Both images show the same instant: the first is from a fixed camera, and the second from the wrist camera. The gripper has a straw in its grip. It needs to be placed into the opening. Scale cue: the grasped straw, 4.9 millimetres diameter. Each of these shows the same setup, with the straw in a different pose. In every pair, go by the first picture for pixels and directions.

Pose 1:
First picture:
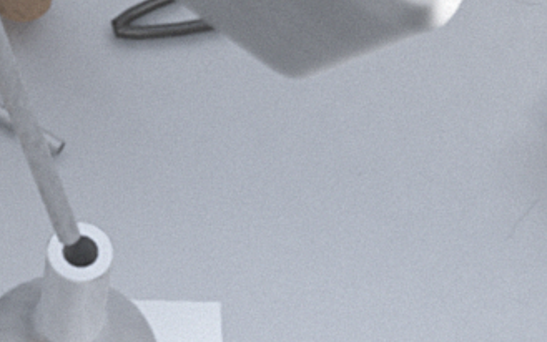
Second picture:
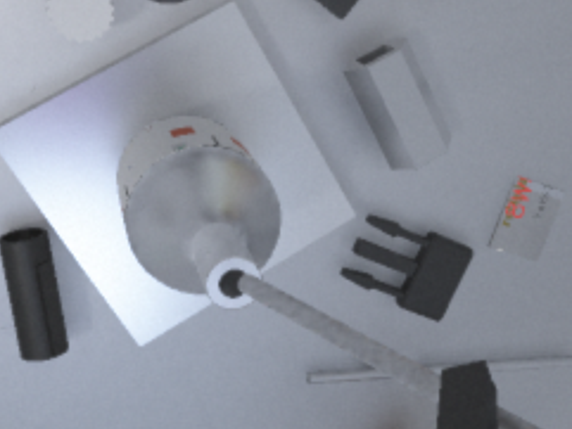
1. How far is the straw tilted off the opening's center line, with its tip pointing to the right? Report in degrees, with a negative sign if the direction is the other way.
17
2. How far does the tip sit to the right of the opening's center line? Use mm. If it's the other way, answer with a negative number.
-2.9
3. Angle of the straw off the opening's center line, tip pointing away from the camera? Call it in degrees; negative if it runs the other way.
-5
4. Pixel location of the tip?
(68, 234)
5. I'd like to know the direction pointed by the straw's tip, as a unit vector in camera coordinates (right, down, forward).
[0.20, 0.70, 0.68]

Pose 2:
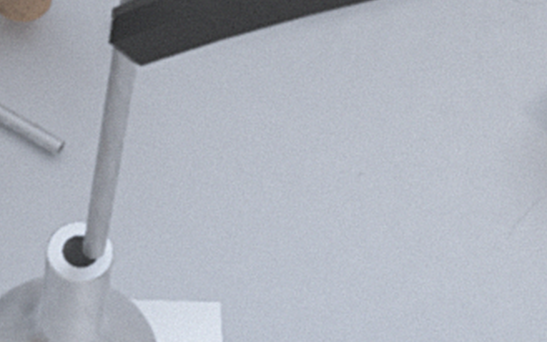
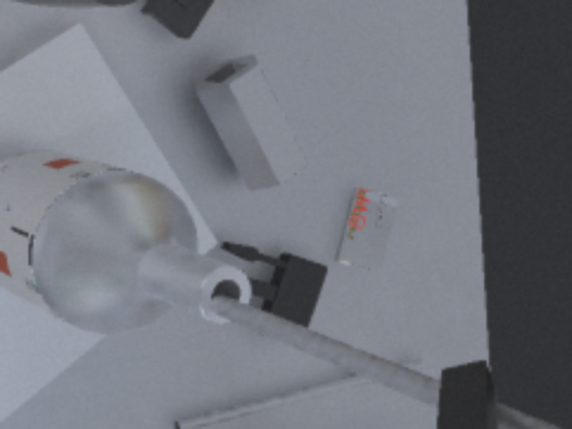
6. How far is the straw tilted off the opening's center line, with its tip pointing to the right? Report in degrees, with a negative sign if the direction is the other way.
0
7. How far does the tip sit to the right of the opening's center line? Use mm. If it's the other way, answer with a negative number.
2.8
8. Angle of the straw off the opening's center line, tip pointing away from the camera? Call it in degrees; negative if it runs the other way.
1
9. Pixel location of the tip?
(94, 248)
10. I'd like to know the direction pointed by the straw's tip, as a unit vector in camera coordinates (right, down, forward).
[-0.08, 0.63, 0.77]

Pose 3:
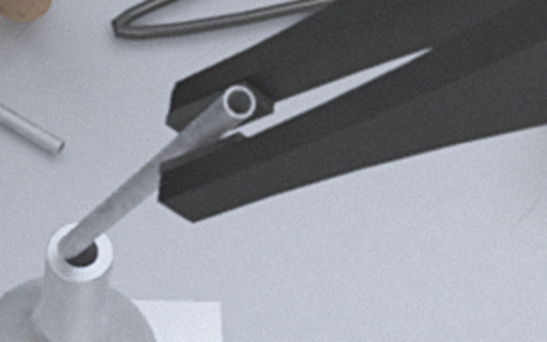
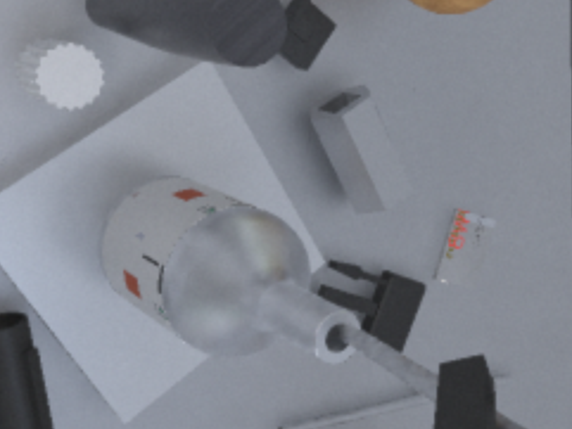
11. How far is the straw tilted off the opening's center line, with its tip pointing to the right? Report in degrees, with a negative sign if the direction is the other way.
-11
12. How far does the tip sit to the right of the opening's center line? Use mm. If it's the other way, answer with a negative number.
-2.7
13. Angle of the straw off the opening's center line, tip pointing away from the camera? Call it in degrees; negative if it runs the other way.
16
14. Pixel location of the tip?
(68, 247)
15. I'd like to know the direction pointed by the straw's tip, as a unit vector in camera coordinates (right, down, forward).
[-0.24, 0.37, 0.90]

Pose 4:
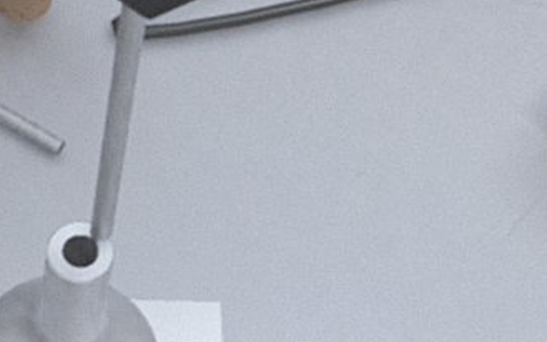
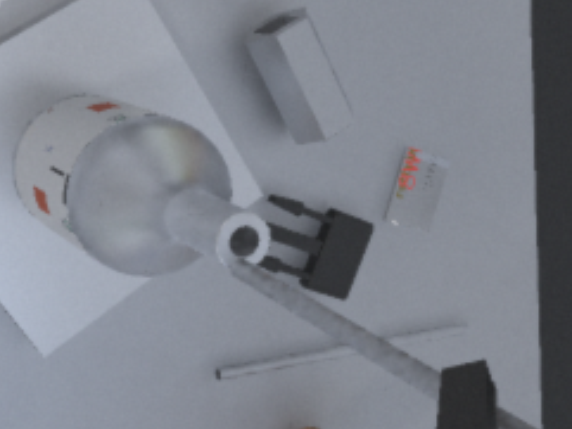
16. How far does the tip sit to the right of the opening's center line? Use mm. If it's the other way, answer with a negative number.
3.7
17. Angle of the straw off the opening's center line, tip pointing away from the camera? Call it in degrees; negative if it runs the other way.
-3
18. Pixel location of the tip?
(101, 231)
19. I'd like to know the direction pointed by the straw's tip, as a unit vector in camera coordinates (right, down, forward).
[-0.08, 0.68, 0.73]

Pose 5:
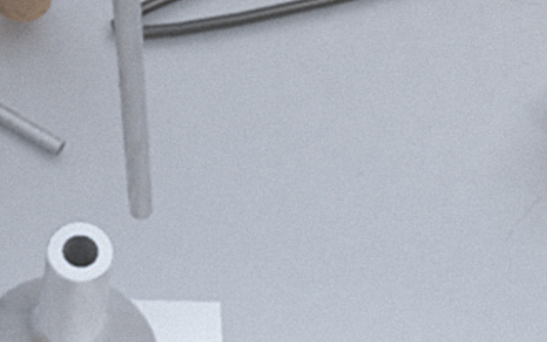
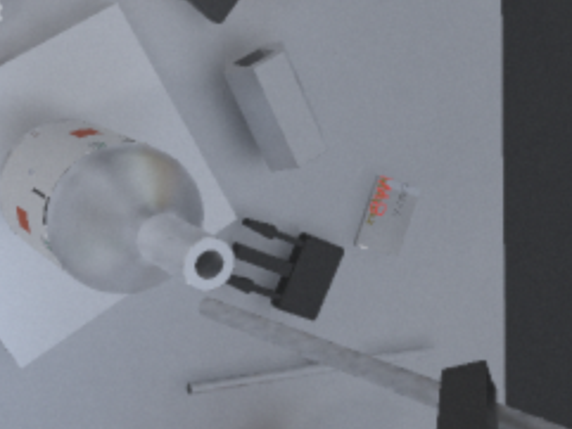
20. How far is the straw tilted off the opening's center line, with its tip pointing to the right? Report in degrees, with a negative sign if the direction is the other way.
7
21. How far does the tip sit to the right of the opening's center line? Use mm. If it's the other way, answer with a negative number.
11.0
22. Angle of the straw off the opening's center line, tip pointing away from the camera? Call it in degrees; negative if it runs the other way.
0
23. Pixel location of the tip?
(141, 209)
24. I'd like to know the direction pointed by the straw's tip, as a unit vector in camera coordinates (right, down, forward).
[0.05, 0.65, 0.76]

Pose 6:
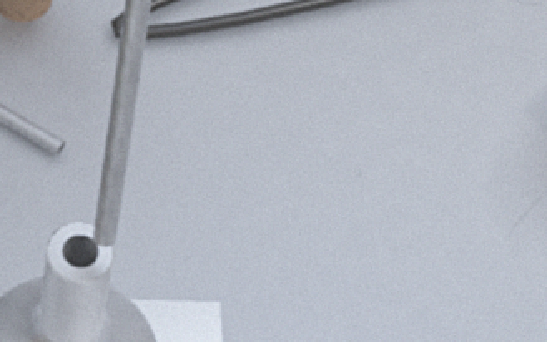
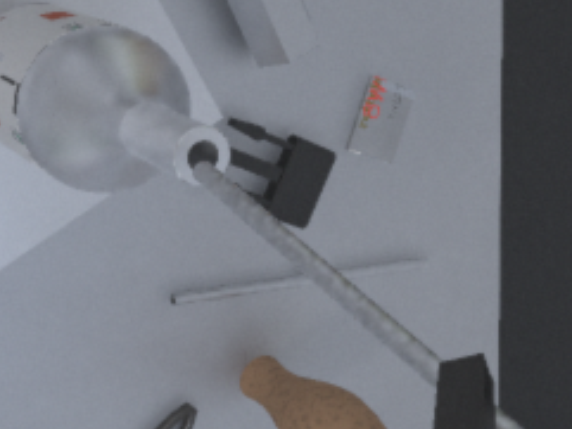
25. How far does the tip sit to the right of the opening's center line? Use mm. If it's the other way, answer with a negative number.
4.6
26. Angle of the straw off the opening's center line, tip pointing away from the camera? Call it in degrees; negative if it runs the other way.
-17
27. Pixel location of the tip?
(104, 238)
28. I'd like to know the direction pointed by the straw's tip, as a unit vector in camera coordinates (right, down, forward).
[-0.11, 0.83, 0.54]
